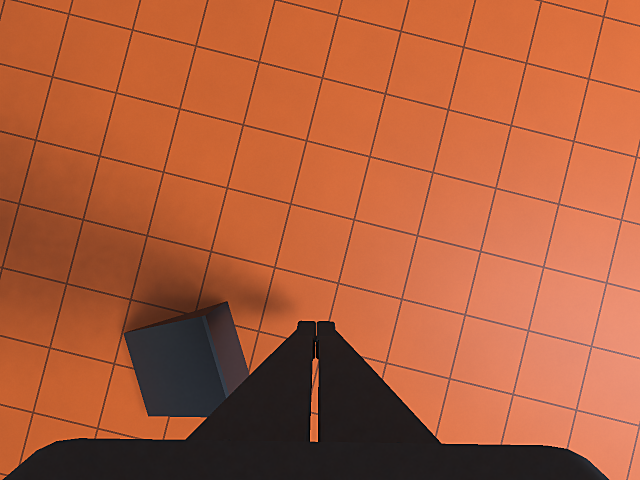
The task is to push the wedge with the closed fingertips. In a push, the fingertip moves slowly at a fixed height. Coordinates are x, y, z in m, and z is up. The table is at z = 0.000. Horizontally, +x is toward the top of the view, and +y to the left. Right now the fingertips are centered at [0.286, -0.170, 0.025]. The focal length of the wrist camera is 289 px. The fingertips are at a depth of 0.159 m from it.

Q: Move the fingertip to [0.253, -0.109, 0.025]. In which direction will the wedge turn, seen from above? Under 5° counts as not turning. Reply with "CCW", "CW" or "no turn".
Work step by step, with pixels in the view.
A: The push goes from [316, 330] to [205, 391].
In the view, it goes mostly left.
The center of mass is at [195, 360]. Projected to the push's height, it's at [185, 370].
The push's line passes below the center of mass.
Pushing left, below the center of mass, turns it clockwise.
Answer: CW

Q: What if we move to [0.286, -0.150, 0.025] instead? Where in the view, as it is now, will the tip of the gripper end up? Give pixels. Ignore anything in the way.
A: [280, 330]

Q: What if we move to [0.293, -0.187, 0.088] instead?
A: [367, 364]

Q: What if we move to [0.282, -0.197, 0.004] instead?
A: [360, 325]

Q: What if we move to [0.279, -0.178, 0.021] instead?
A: [331, 340]
